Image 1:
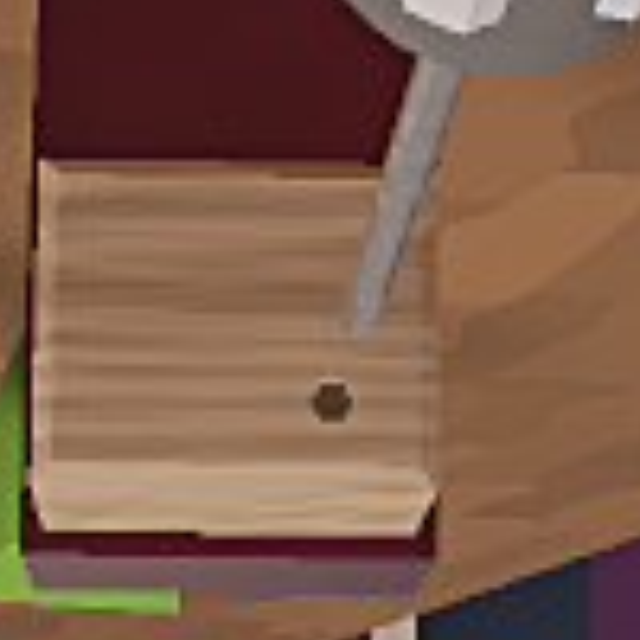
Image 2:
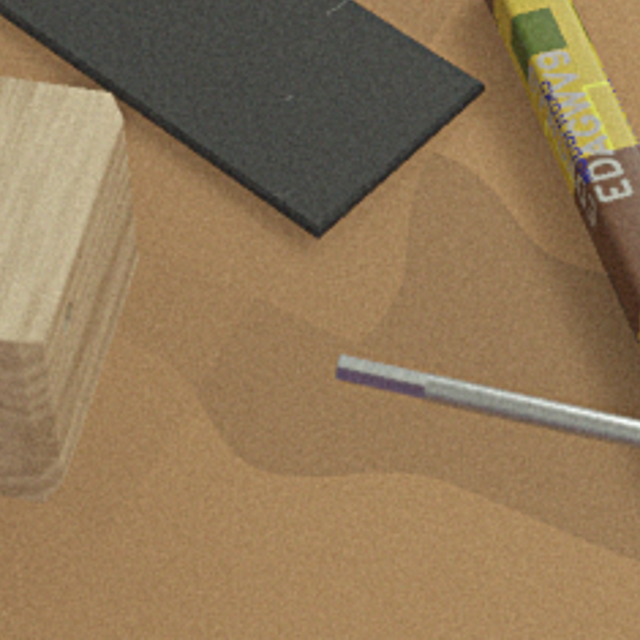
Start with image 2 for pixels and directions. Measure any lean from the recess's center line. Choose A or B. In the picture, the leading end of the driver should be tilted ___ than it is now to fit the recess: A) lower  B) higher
A

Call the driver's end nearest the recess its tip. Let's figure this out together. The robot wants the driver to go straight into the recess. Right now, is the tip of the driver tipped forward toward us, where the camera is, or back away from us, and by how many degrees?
Forward toward us, 2 degrees.

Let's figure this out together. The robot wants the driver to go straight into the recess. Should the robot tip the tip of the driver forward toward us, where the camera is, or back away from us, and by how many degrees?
Back away from us, 2 degrees.
